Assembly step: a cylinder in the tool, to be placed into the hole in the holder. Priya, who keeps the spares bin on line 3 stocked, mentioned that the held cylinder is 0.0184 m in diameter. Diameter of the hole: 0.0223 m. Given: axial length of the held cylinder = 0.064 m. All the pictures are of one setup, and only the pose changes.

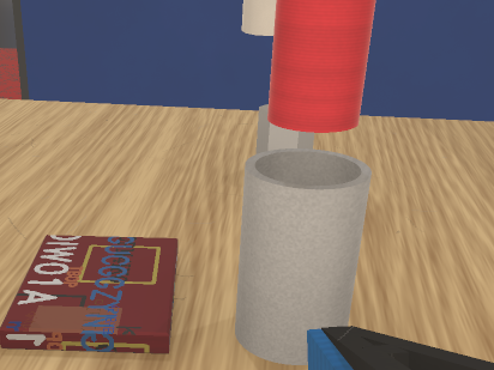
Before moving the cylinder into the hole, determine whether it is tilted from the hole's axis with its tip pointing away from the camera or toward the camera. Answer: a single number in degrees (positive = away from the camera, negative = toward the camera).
0

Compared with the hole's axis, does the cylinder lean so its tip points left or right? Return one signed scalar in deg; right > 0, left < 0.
0

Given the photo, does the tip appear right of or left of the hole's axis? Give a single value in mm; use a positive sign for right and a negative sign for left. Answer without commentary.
0

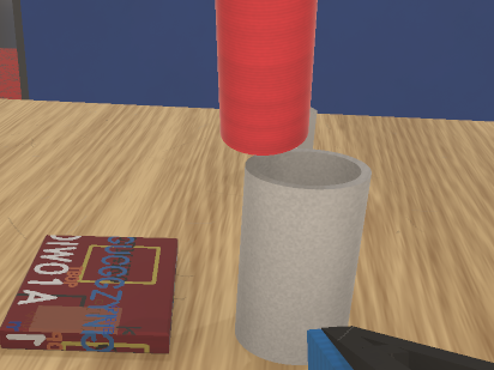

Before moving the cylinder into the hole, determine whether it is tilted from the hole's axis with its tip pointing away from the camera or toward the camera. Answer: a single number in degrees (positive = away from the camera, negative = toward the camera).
17

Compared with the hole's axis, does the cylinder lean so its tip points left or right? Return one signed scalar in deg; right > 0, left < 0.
2

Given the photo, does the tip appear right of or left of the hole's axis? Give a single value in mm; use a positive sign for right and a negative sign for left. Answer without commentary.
-10

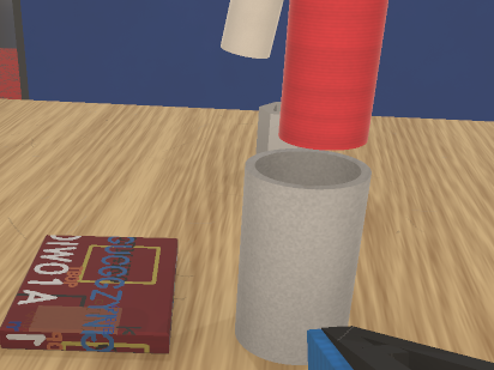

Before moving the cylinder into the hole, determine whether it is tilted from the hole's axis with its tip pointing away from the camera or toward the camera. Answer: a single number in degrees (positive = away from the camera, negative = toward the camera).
0

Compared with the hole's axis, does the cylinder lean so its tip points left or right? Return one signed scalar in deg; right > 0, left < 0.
0

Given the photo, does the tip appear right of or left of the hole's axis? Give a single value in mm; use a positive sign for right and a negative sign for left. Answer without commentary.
2

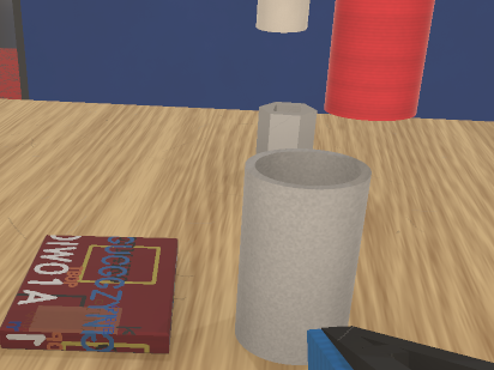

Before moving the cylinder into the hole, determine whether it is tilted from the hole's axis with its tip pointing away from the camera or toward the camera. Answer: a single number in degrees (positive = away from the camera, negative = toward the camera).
-2

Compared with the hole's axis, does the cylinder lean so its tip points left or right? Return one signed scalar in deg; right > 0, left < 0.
1

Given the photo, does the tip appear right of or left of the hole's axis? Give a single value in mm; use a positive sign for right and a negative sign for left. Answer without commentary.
11

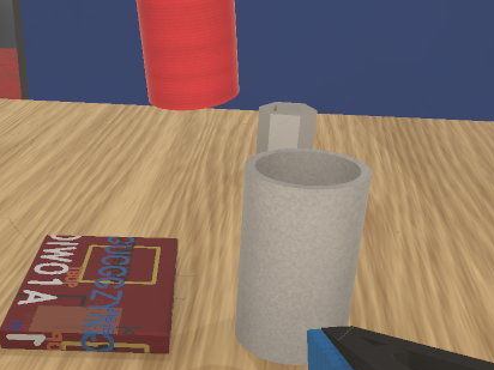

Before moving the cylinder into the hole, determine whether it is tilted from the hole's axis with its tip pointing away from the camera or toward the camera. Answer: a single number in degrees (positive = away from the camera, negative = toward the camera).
6

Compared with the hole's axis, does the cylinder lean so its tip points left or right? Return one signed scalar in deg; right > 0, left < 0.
6

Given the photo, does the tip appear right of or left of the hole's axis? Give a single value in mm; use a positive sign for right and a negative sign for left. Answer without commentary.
-24

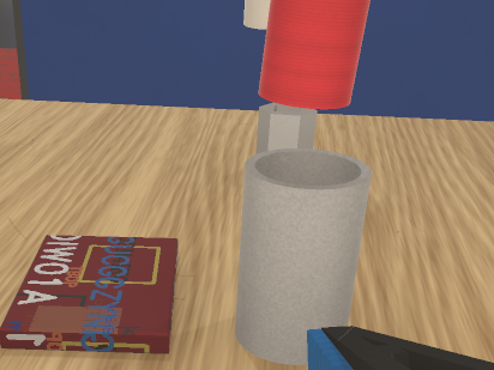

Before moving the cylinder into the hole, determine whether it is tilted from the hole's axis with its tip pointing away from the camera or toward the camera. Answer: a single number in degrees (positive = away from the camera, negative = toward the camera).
-1

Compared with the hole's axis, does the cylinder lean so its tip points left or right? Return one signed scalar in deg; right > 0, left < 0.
-4

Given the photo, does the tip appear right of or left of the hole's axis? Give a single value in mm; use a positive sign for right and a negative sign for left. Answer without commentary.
-2

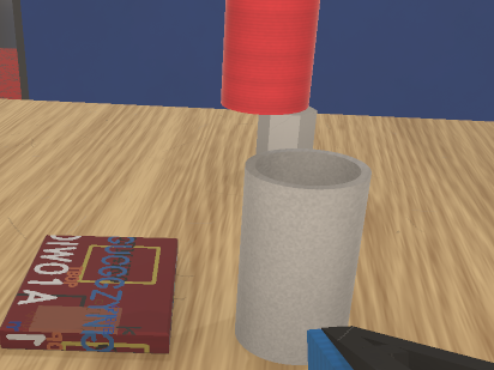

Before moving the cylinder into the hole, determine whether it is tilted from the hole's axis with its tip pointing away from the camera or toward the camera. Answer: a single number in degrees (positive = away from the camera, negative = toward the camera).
0

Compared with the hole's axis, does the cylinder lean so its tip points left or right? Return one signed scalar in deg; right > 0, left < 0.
0

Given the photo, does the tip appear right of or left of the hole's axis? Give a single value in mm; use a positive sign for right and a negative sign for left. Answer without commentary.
-10

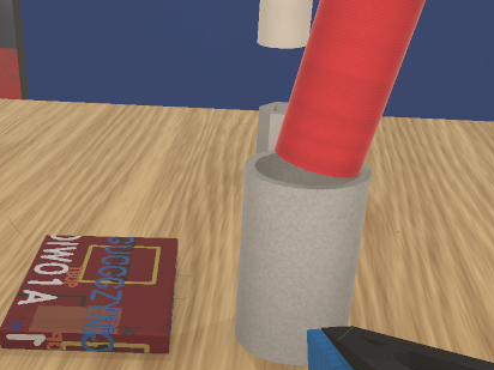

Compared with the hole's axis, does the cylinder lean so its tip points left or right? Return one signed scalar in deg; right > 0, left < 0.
-12

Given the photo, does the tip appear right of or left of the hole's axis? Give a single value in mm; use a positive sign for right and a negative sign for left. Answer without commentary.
2
